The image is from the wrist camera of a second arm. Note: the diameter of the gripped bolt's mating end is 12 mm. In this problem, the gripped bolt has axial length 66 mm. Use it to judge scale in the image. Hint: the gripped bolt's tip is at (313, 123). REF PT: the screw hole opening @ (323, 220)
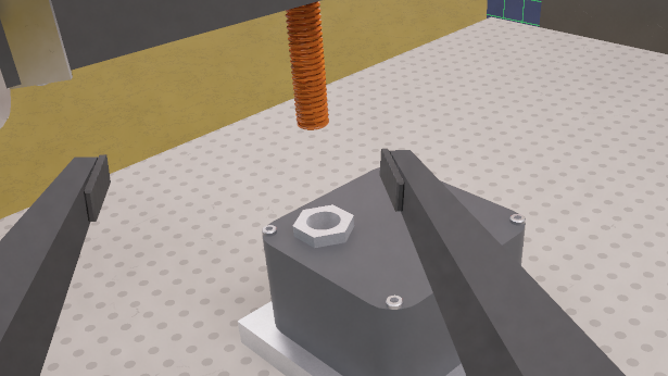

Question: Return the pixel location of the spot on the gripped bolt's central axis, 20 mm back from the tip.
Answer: (308, 69)
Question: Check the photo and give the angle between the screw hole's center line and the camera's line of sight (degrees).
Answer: 58
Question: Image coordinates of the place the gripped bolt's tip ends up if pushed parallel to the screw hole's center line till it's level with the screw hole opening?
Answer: (321, 217)
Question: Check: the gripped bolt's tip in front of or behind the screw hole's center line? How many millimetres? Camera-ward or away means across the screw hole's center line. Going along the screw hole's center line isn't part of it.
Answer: 2.5 mm behind
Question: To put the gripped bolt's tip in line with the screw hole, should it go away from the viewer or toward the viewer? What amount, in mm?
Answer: 2.5 mm toward
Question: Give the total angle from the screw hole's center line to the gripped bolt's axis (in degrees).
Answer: 0
